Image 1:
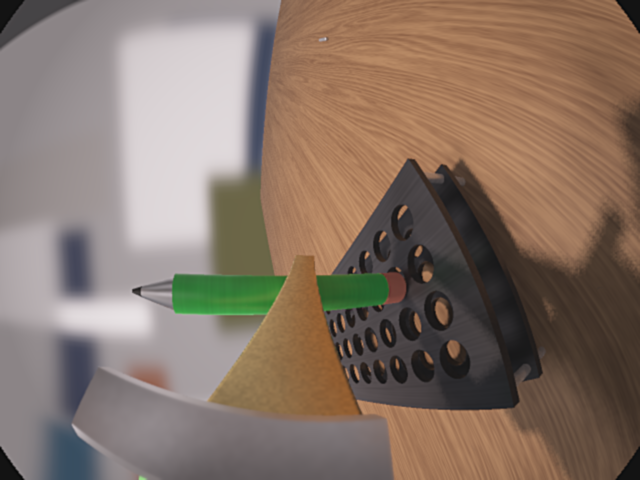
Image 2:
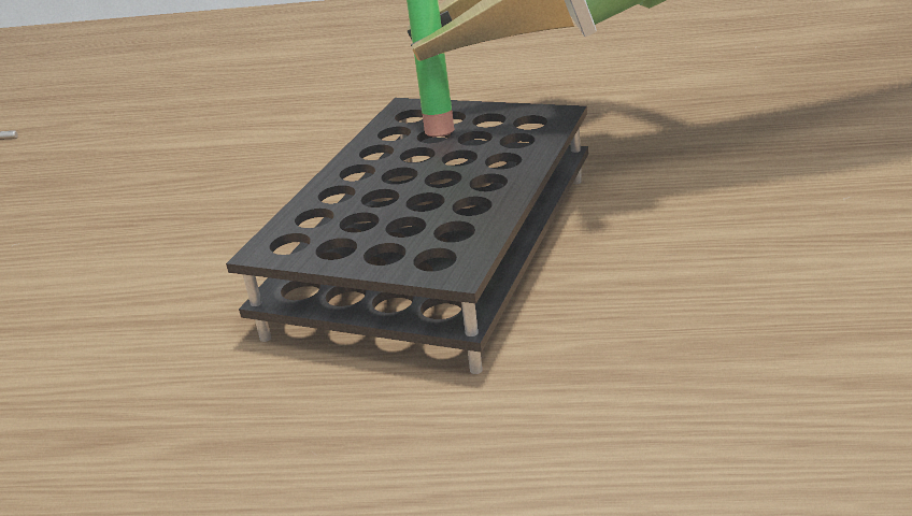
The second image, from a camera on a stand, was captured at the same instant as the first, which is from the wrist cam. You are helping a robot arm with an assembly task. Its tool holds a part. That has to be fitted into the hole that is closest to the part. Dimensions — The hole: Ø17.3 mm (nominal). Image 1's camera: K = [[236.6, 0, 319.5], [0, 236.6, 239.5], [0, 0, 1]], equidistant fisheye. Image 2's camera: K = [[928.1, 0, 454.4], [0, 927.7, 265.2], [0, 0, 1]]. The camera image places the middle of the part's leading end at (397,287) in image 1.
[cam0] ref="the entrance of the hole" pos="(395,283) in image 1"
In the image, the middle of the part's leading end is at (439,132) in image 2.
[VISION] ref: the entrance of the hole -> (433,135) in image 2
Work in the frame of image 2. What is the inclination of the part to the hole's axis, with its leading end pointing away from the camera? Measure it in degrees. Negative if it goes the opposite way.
-7.4
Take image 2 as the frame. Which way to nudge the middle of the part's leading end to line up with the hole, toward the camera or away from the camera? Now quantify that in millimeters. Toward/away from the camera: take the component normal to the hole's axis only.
Toward, 0.6 mm
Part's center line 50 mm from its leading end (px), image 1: (299,293)
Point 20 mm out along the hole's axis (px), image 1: (360,290)
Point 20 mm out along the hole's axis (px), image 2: (429,98)
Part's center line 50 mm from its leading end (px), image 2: (426,32)
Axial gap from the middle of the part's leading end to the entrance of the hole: 1.0 mm
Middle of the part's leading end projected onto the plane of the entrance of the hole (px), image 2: (440,134)
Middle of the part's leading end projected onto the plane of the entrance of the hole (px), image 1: (398,287)
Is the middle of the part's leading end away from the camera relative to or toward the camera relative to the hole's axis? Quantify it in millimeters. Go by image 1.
Toward, 2.4 mm
